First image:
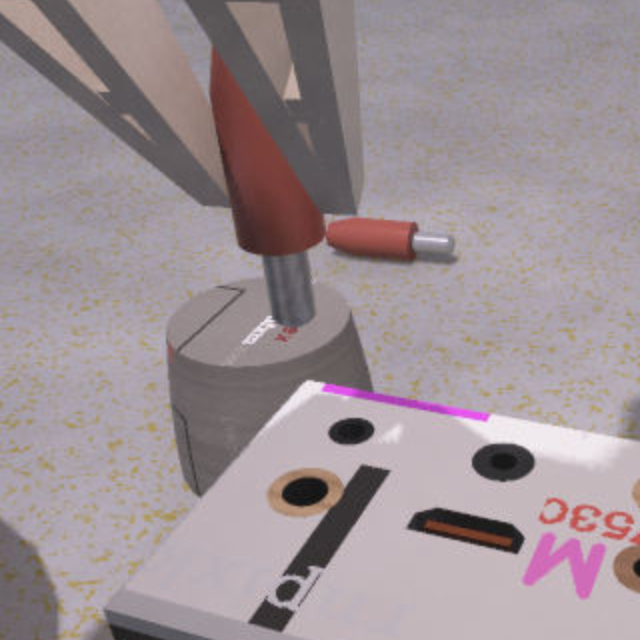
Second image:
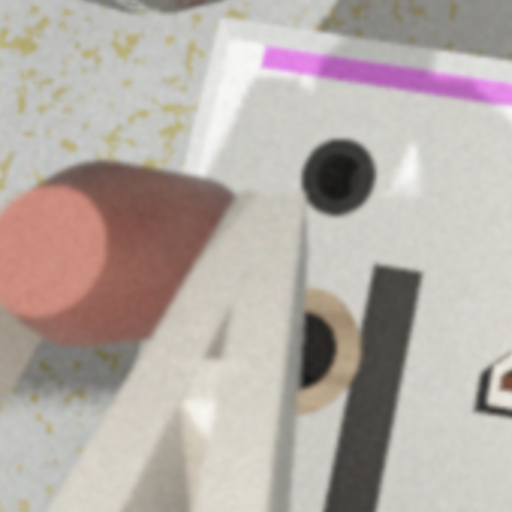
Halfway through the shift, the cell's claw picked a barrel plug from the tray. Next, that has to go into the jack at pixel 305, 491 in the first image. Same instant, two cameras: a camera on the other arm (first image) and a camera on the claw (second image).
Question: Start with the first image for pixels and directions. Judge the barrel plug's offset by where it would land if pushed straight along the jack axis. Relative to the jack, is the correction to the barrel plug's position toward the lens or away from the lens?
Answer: Toward the lens
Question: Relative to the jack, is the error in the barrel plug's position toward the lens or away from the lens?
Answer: Away from the lens
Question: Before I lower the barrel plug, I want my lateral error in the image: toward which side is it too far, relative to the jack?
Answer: The right.
